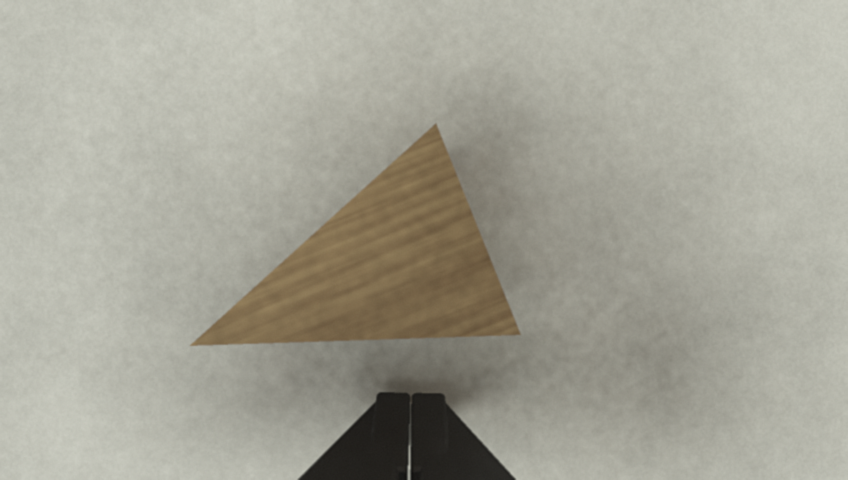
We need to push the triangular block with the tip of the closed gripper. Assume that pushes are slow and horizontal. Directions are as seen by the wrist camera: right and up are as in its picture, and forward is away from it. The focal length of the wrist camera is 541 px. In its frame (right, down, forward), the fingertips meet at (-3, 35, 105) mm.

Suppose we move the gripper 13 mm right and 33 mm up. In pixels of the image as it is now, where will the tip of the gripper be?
(475, 251)

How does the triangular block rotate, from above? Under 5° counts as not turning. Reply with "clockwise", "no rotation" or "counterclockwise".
counterclockwise
